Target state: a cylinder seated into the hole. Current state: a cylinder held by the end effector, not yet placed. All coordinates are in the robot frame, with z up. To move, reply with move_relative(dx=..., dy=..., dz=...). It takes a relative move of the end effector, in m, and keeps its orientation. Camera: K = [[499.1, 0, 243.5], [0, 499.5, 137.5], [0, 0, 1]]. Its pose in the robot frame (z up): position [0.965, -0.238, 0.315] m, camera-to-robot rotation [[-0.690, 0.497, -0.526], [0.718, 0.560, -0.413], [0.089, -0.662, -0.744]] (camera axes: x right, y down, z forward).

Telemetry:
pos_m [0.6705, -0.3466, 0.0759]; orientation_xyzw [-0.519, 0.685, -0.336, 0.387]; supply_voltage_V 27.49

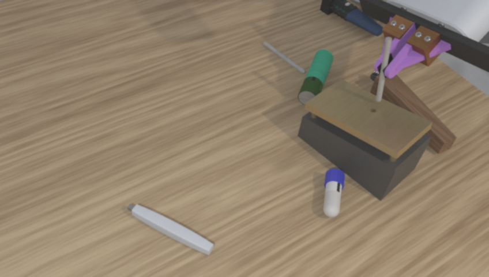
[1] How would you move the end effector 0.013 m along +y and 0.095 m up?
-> move_relative(dx=0.0000, dy=0.0130, dz=0.0950)
